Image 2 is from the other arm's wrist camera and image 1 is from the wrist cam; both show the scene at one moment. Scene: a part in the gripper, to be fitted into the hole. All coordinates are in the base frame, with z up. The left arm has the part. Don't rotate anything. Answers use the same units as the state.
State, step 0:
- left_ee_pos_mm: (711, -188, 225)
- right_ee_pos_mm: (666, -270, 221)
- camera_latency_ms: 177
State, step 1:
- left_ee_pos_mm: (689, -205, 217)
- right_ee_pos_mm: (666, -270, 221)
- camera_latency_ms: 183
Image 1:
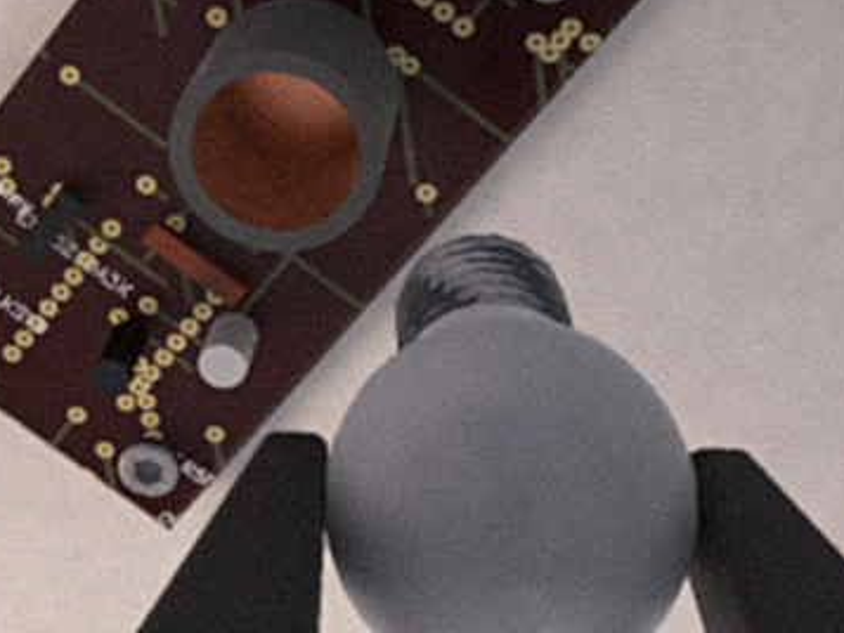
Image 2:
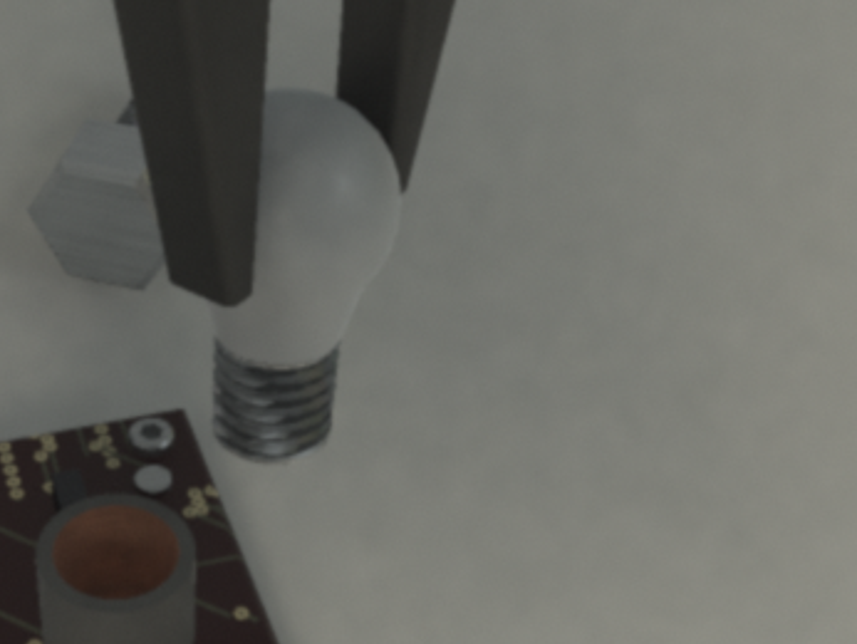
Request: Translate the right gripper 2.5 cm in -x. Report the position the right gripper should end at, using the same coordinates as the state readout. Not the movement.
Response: (641, -270, 221)
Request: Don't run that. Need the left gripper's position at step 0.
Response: (711, -188, 225)
